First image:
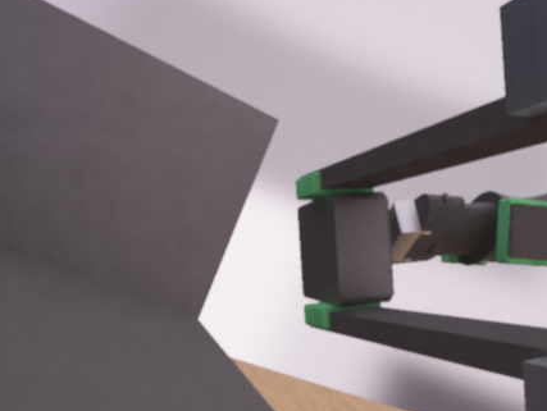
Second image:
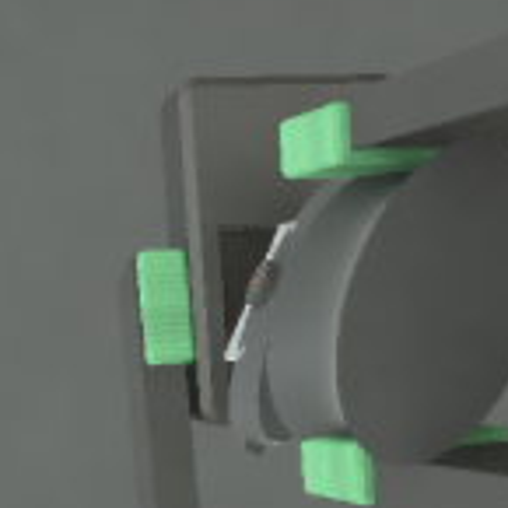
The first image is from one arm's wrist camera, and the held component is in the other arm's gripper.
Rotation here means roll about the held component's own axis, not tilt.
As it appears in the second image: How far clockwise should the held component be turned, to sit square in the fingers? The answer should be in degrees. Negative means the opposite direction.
-28

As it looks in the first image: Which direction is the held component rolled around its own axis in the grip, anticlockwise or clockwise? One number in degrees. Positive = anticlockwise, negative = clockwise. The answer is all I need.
28

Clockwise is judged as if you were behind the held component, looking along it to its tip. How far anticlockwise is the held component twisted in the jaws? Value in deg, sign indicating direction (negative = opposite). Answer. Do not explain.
-28

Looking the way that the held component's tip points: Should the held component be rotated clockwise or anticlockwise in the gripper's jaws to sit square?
anticlockwise
